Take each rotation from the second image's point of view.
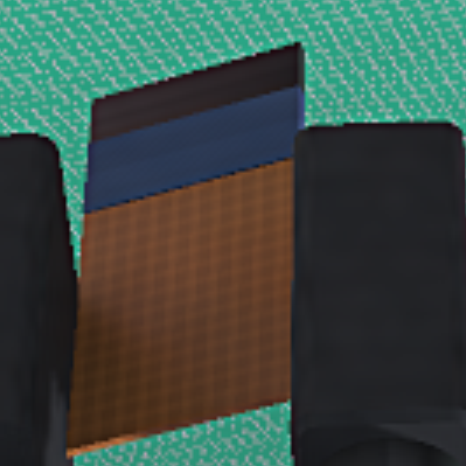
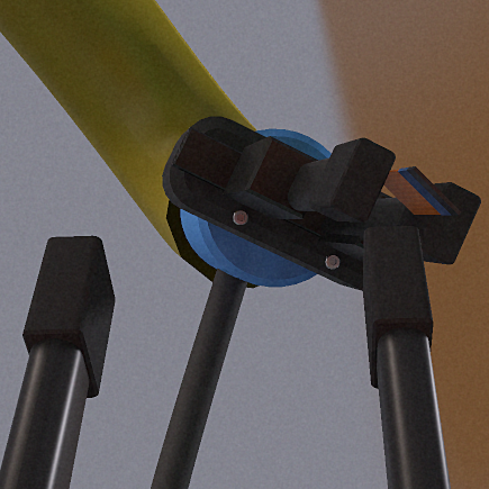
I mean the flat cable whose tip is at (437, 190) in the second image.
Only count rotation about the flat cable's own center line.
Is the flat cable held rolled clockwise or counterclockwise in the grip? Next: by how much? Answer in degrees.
Clockwise, 18°

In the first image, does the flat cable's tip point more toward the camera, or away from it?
Away

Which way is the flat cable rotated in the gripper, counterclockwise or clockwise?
Clockwise
